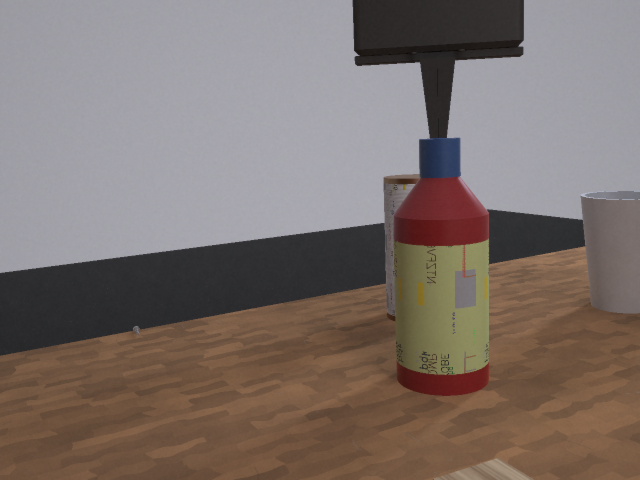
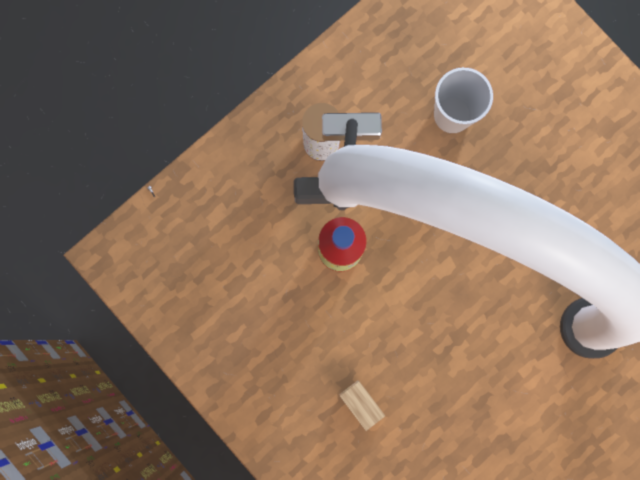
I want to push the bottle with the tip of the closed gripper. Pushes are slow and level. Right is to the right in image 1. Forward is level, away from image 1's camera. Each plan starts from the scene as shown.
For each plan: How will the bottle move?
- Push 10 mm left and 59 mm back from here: It starts to tip over.
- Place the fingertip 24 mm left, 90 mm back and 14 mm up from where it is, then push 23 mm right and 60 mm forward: It starts to tip over.
